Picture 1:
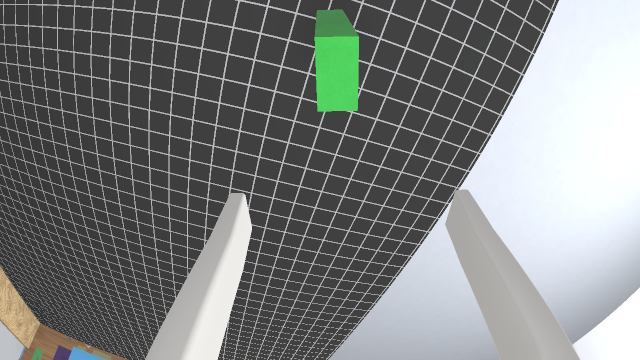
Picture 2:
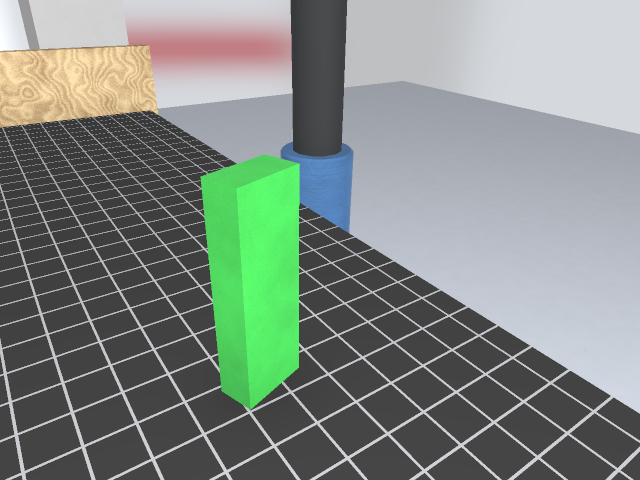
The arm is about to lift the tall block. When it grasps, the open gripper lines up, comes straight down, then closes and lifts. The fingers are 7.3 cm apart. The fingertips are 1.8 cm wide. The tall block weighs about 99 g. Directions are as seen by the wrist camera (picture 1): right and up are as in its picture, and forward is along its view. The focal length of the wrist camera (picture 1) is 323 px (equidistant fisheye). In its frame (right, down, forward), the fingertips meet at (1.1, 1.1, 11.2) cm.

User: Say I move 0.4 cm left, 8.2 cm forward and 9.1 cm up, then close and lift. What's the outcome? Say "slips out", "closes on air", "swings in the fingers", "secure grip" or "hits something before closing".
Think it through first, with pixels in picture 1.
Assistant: Open fingertips: (273, 54) and (387, 53)
Their height above the table: 8.0 cm
Way in: clear.
The fingers overlap it by 4.4 cm from their tips.
Width at the pads: 2.1 cm
Once gripped, the pads press on it head-on.
Weight: about 99 g
Center of mass: (332, 48), 0.1 cm horizontally from the middle of where it's gripped
The pads can hold that.
Answer: secure grip
